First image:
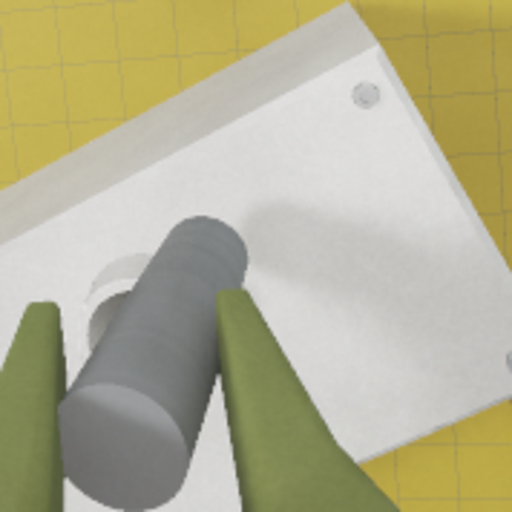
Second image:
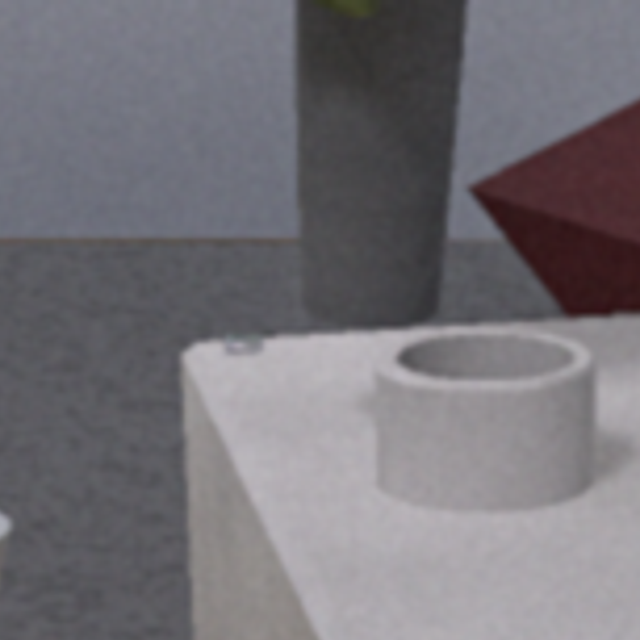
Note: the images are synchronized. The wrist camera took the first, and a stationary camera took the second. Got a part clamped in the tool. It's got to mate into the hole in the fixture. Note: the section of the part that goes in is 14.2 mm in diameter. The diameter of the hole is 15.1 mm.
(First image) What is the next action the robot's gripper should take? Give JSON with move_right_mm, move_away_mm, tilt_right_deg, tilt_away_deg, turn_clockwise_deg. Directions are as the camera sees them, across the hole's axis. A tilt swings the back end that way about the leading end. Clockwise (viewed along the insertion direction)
{"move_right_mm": -7.2, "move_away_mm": 15.9, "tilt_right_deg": 7, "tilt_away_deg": -8, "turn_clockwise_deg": 0}

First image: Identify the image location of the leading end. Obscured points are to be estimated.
[205, 255]

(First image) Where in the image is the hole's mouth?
[136, 338]

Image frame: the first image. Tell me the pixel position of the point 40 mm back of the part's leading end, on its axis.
[130, 421]

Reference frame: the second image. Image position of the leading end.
[370, 301]

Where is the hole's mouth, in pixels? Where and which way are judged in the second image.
[485, 357]

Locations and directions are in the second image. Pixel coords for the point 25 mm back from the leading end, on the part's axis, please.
[380, 19]

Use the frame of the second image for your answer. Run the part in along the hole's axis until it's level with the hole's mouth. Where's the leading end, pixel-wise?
[370, 315]

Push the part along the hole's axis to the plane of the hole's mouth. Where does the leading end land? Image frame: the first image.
[206, 252]

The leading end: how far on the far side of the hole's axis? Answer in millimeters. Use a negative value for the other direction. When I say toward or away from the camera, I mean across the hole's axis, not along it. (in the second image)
14

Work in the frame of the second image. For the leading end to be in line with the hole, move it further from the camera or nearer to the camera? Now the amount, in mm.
nearer, 14 mm
